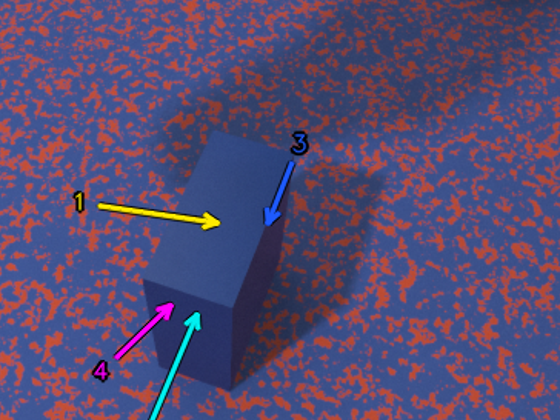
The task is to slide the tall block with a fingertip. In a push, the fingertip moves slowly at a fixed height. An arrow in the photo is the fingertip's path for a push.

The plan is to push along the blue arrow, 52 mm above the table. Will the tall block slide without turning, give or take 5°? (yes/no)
no
